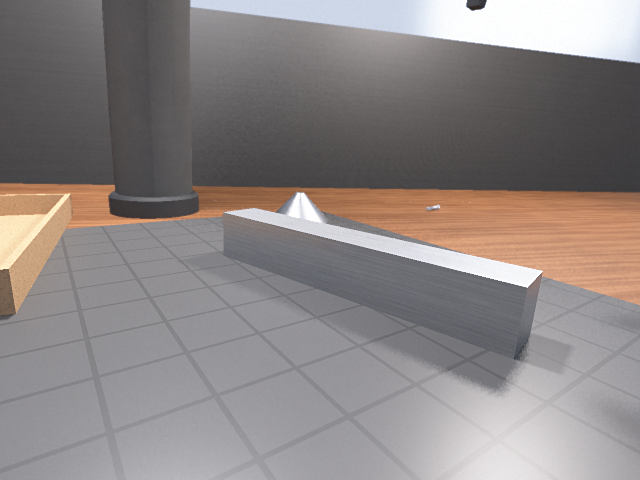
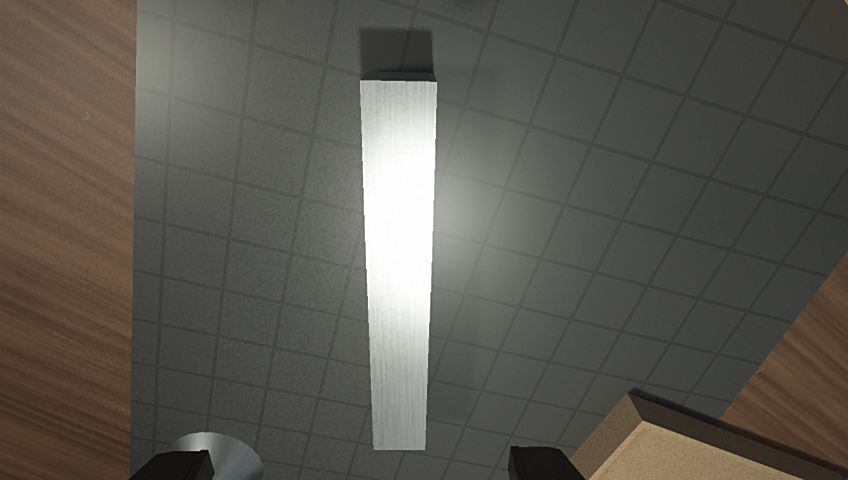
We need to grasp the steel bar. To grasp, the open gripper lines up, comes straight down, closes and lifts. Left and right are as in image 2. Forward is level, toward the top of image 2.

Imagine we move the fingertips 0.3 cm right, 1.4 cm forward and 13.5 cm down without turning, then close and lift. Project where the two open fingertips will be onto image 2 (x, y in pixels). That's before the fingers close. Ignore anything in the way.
(334, 168) and (459, 168)

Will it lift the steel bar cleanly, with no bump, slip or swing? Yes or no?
No

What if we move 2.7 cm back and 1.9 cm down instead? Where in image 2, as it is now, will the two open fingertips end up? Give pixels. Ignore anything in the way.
(264, 466) and (485, 464)

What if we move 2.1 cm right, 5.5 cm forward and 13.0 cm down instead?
(371, 71) and (512, 72)

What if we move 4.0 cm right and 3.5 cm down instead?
(425, 339) and (638, 337)

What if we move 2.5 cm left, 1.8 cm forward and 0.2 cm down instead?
(51, 378) and (373, 375)
